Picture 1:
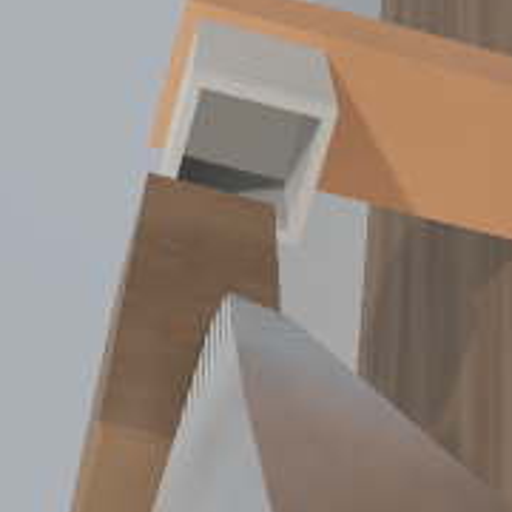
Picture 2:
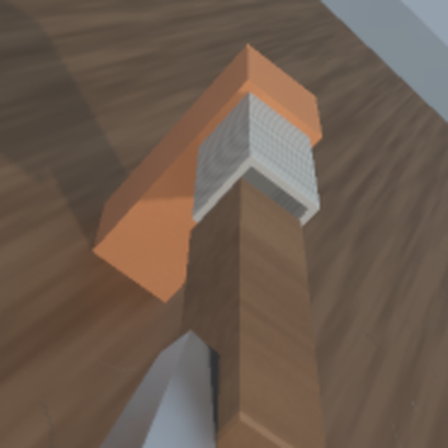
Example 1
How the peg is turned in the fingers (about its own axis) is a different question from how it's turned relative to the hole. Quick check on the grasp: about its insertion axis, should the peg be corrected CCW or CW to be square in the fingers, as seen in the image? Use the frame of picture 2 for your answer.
CW
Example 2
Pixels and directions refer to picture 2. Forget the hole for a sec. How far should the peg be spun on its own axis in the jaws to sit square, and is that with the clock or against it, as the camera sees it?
9 degrees with the clock
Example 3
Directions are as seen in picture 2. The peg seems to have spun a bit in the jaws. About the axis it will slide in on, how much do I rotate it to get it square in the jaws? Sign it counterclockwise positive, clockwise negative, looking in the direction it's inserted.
-9°
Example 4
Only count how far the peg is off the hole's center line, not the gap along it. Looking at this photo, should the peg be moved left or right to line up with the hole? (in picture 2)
It should be moved right.
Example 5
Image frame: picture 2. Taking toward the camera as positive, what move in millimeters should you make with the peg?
-6.0 mm
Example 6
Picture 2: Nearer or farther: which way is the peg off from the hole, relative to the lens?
Nearer
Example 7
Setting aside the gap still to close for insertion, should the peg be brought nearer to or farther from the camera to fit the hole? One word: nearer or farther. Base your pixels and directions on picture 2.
farther
